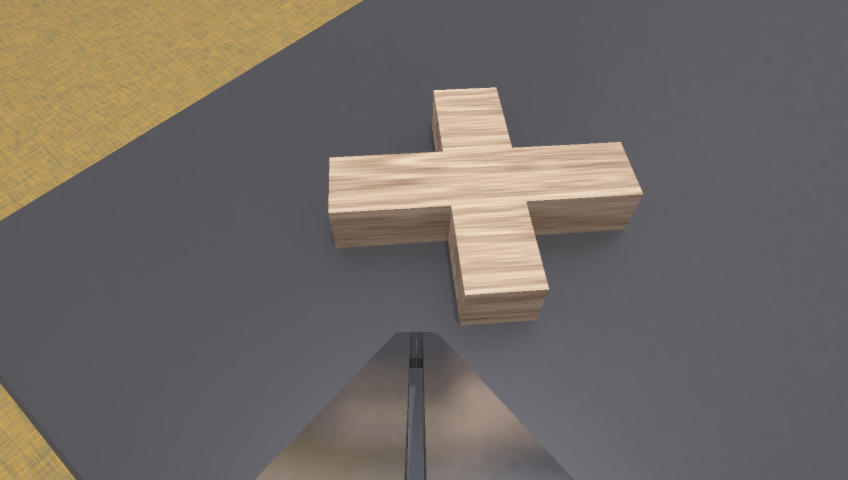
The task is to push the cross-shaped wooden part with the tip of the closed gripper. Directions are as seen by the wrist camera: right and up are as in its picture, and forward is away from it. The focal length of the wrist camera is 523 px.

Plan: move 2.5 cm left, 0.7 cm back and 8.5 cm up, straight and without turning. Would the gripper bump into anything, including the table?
No

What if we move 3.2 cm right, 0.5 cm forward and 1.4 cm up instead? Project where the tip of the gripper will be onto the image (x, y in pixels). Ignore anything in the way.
(509, 292)

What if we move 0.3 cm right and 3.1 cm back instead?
(424, 356)

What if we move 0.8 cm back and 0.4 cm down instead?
(416, 354)
